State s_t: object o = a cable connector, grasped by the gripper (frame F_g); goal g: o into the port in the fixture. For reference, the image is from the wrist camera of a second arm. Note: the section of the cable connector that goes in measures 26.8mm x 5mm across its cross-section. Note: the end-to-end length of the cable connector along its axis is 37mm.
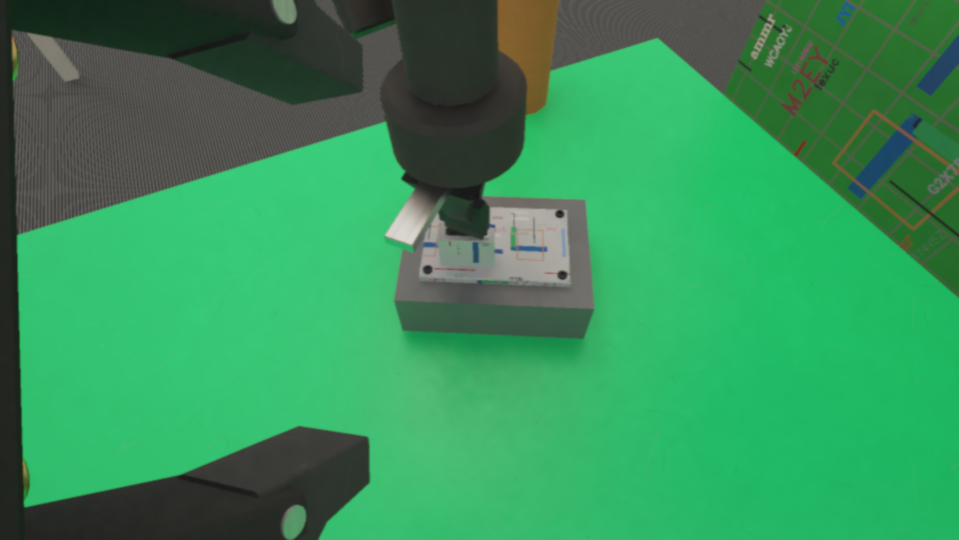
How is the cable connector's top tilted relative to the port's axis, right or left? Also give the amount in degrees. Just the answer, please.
Left, 0.7°
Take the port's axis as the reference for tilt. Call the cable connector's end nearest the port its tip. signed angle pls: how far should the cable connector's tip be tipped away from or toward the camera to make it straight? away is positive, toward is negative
-7.9°
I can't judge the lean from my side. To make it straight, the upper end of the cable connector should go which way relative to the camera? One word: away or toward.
away
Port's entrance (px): [466, 231]
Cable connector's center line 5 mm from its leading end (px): [464, 226]
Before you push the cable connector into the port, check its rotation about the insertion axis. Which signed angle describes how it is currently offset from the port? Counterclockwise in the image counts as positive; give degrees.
-20.0°
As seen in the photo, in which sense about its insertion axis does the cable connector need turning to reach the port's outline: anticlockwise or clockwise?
anticlockwise
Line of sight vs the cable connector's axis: 30.5°
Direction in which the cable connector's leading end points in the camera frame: [0.01, 0.44, 0.90]
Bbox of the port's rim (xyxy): [445, 227, 488, 236]
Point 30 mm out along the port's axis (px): [465, 200]
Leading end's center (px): [464, 230]
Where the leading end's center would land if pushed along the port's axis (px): [465, 232]
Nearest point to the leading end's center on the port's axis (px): [466, 230]
